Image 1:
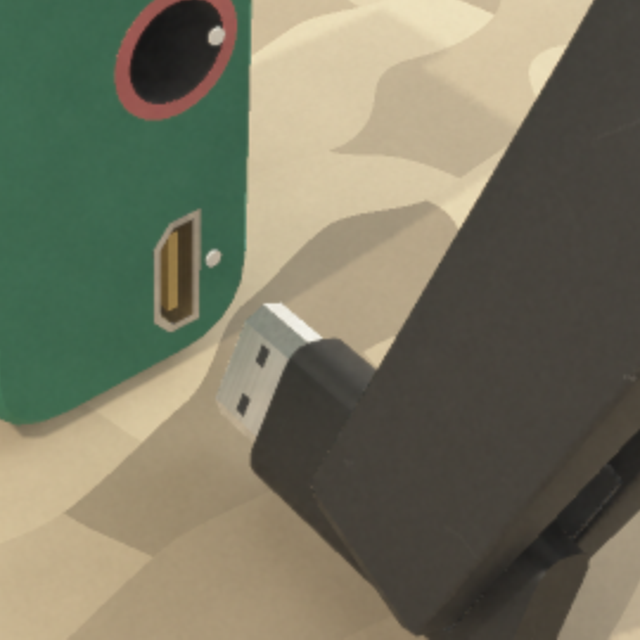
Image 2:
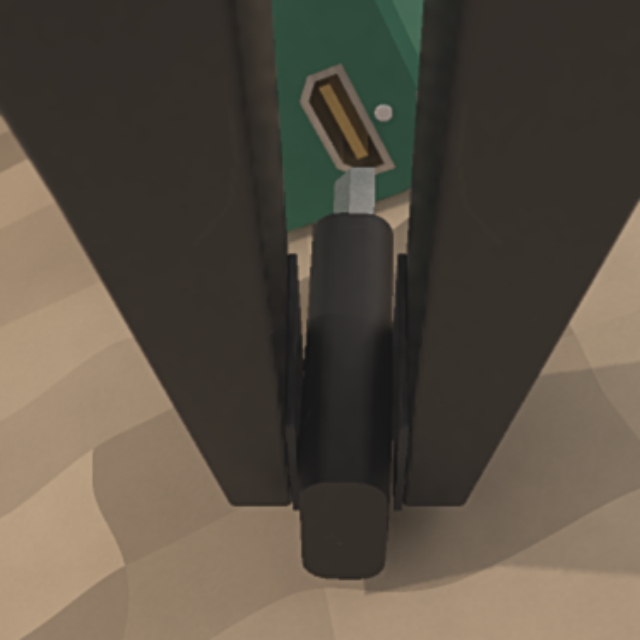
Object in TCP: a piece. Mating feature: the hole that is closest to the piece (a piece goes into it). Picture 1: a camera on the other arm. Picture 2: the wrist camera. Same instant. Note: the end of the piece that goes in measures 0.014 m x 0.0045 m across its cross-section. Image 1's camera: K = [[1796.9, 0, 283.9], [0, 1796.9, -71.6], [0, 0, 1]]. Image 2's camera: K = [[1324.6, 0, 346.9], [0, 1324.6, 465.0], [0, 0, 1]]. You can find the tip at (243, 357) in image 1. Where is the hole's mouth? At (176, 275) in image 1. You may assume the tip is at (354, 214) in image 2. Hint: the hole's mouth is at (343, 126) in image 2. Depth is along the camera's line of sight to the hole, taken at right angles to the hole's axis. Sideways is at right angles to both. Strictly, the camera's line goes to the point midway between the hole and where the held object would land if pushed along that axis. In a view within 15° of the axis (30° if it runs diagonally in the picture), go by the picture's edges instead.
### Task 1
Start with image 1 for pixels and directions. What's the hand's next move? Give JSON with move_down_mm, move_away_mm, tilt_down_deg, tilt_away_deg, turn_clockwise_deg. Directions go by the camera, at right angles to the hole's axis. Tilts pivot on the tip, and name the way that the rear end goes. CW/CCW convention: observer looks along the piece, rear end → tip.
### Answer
{"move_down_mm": -2.1, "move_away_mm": -2.9, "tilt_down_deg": -1, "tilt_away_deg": 1, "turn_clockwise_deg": -24}
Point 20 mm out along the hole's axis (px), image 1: (289, 371)
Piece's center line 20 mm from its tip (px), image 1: (362, 463)
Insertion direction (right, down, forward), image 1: [-0.65, -0.39, 0.66]
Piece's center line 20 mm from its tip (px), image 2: (350, 338)
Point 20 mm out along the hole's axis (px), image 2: (341, 237)
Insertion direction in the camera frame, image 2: [0.01, -0.77, 0.63]
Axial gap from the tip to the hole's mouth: 12.3 mm
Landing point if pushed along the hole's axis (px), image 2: (355, 148)
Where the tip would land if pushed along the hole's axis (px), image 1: (176, 299)
